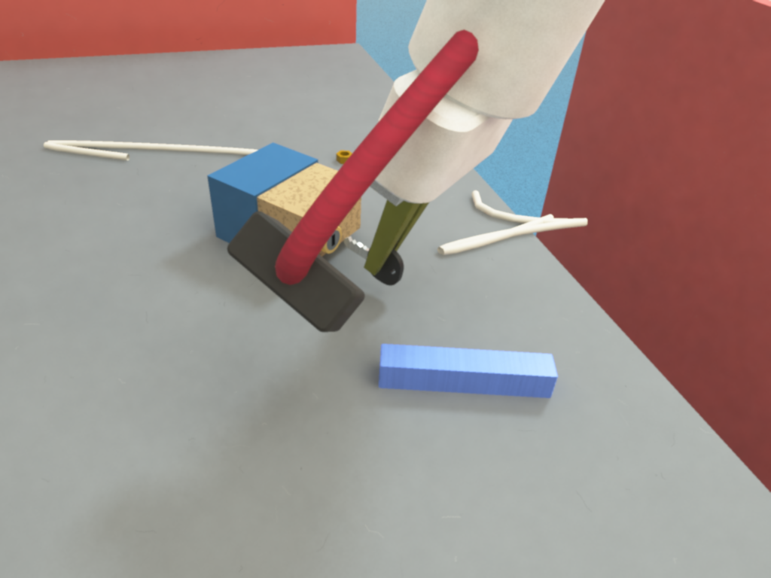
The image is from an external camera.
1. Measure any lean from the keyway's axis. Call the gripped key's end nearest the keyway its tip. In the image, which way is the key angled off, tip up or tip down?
Tip up
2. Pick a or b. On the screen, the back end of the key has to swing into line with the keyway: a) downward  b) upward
b
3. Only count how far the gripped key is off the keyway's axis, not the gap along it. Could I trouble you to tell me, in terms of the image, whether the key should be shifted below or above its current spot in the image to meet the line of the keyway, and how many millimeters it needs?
Below, 3.4 mm
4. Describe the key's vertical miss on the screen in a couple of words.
Too far up
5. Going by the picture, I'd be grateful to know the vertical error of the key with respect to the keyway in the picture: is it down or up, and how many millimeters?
Up, 3.4 mm
